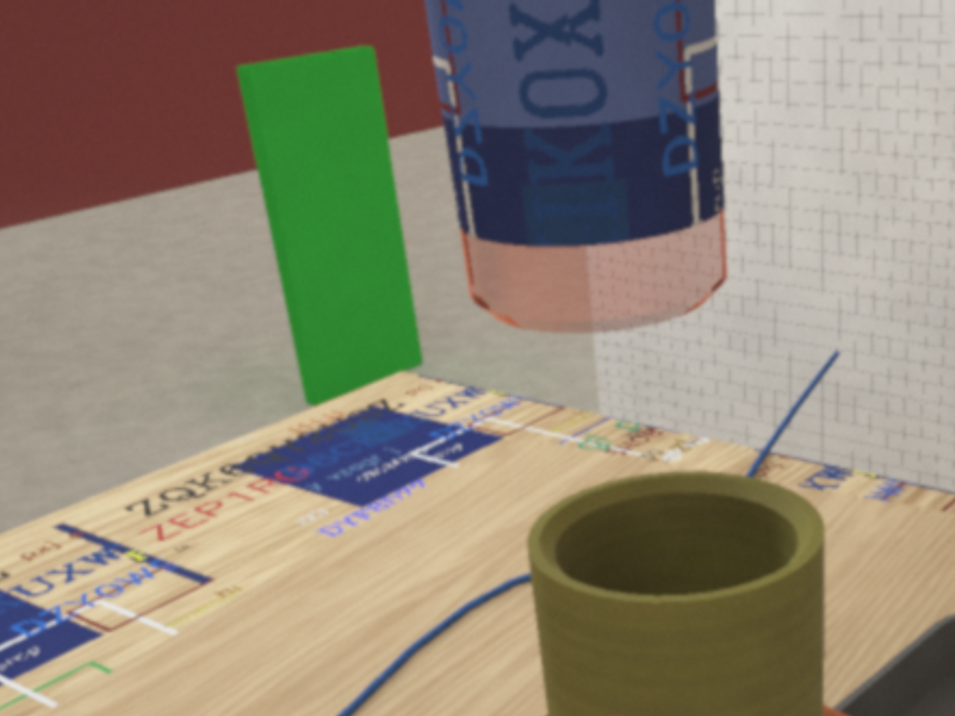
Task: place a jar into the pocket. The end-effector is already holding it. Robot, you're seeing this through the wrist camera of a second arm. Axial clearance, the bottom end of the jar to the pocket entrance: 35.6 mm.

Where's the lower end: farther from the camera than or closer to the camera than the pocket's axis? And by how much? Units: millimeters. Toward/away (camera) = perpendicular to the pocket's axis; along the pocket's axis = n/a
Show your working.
Lower end at (600, 297), pocket at (675, 530)
Gap along the axis ≈ 35.6 mm
Pushed straight in, it lands at (622, 564)
Its miss has a component of 30.9 px closer to the camera
Scale that way ≈ 3.27 px/mm
Offset = 30.9 / 3.27 = 9.4 mm
Final answer: Closer, 9.4 mm

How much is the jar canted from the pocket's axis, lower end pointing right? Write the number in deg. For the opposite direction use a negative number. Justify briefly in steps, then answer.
Lower end at (600, 297)
20 mm back along its center line: (583, 117)
If it were straight, that would be at (585, 117)
The difference has a component of 2.9 px left
At about 9.06 px/mm, that's 2.9 / 9.06 = 0.3 mm
Its top leans asin(0.3 / 20) = 1° that way, so its lower end points right
Final answer: 1

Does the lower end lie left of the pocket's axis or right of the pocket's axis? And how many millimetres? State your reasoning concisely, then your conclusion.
Lower end at (600, 297), pocket at (675, 530)
Gap along the axis ≈ 35.6 mm
Pushed straight in, it lands at (622, 564)
Its miss has a component of 55.4 px left
Scale that way ≈ 7.36 px/mm
Offset = 55.4 / 7.36 = 7.5 mm
Final answer: Left, 7.5 mm

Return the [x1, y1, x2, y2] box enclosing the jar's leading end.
[489, 265, 710, 333]

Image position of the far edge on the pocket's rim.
(670, 481)

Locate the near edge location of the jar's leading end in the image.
(600, 332)

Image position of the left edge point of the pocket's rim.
(553, 538)

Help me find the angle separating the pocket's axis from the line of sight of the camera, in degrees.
64°
